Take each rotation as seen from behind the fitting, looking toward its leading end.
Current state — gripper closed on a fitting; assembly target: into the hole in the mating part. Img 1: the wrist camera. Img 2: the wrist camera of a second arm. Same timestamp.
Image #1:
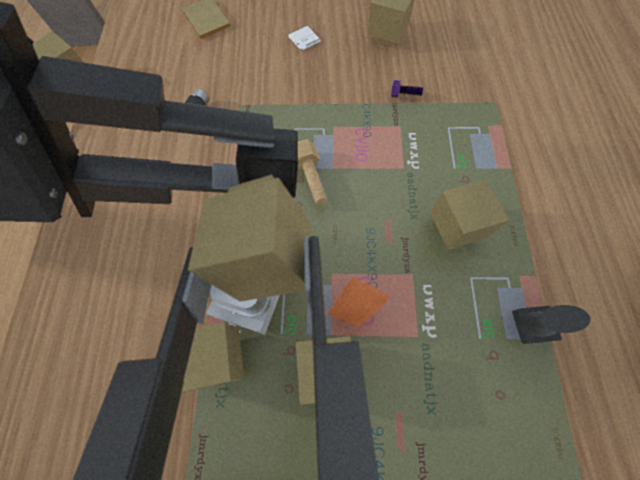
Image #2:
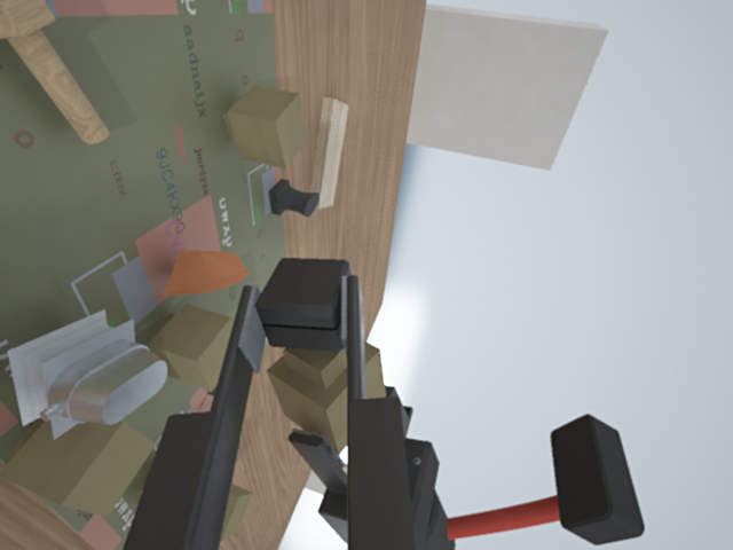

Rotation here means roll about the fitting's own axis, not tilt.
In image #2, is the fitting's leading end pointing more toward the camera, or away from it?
Toward
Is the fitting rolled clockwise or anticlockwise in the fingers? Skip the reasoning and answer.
Anticlockwise
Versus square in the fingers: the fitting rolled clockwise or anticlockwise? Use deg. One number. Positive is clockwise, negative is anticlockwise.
-17.3
